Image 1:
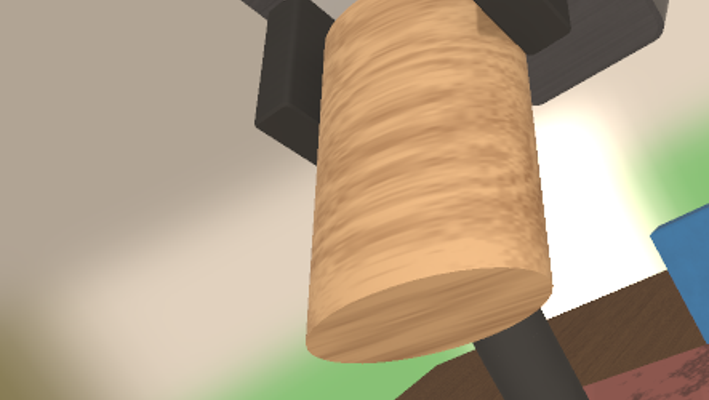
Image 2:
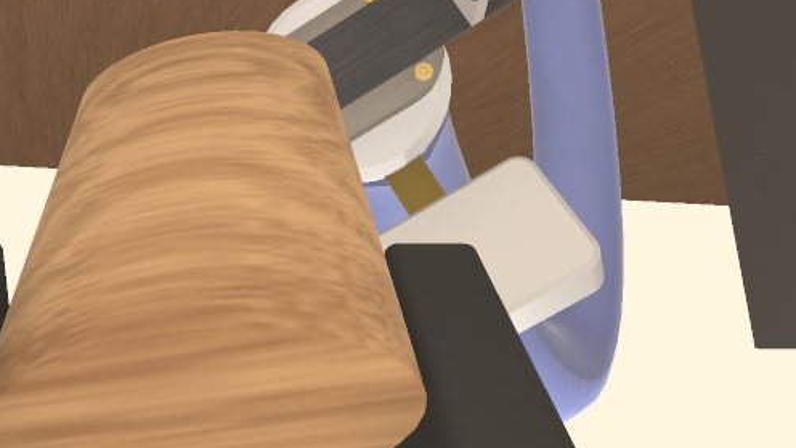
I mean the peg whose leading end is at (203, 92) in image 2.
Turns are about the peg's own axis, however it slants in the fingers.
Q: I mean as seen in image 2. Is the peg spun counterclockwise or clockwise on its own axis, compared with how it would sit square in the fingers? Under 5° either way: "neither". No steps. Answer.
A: counterclockwise
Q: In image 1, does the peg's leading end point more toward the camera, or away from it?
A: toward
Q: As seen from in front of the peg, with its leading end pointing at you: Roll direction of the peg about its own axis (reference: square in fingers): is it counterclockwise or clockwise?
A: clockwise
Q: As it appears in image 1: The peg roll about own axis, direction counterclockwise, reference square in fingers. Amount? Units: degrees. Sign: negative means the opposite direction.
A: -13
